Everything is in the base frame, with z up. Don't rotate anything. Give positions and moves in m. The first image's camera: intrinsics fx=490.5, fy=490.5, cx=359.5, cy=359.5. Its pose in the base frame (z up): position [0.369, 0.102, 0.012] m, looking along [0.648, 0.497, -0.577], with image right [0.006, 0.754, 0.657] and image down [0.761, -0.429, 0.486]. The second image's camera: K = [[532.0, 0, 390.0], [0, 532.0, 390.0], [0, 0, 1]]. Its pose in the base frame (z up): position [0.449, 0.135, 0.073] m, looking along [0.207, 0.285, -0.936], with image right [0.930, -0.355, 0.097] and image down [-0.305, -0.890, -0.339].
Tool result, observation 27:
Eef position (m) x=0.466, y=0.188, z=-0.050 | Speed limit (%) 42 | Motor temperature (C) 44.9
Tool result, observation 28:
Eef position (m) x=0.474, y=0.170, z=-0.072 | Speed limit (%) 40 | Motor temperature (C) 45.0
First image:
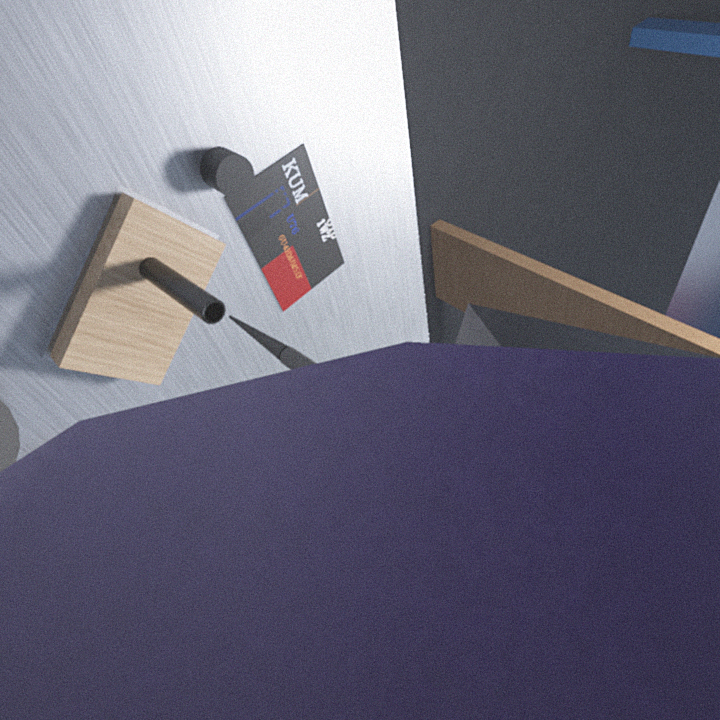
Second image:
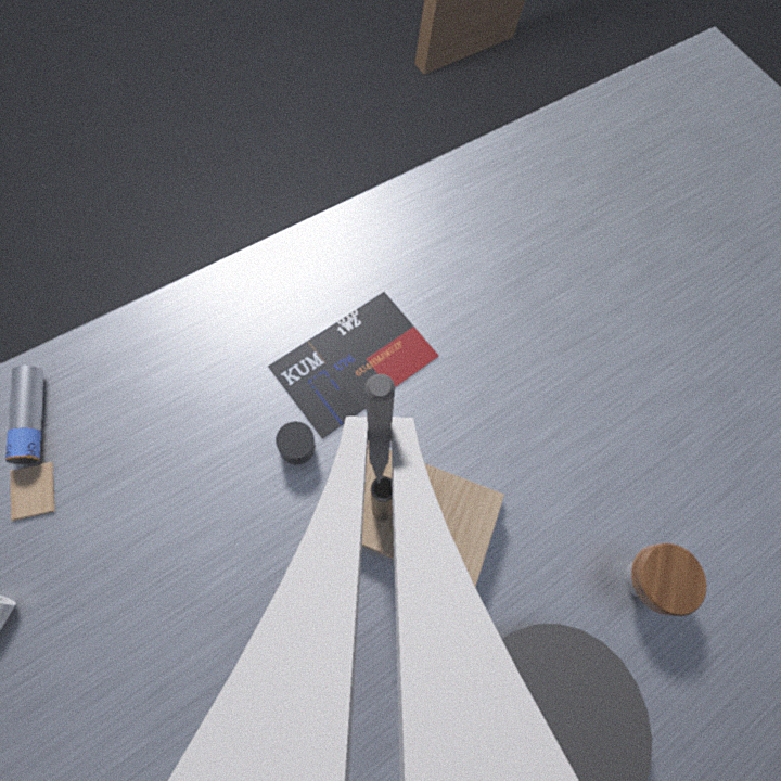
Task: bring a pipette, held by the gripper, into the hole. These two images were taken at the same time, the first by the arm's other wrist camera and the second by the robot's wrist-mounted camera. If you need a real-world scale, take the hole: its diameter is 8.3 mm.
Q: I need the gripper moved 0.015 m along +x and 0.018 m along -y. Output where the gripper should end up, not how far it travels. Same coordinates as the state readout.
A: x=0.489, y=0.152, z=-0.072

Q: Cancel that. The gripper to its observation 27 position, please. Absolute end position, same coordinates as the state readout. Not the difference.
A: x=0.466, y=0.188, z=-0.050

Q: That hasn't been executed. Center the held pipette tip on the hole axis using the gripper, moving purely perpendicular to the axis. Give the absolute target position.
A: x=0.476, y=0.169, z=-0.072
